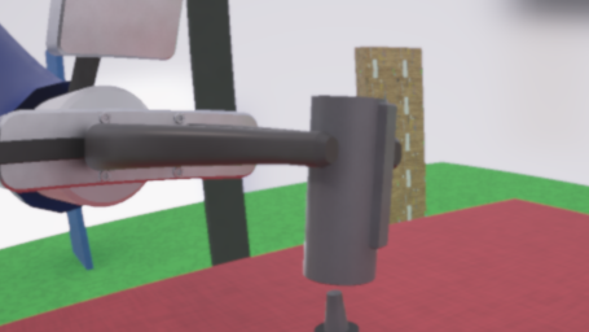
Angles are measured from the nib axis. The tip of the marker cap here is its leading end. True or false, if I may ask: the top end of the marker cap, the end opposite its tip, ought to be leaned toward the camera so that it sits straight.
True
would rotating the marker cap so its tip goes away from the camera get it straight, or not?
yes
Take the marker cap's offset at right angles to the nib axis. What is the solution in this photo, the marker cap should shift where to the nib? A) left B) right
A
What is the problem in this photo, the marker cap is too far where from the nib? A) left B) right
B
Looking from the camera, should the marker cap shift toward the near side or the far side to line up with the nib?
Far side
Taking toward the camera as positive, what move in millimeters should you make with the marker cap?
-3.0 mm
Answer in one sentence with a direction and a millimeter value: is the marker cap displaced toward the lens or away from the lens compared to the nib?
It is displaced 3.0 mm toward the lens.
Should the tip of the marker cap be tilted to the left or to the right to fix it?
The tip should be tilted to the right.
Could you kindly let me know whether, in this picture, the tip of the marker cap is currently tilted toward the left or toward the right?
The tip is tilted toward the left.
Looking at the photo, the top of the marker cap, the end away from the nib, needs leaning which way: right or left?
left
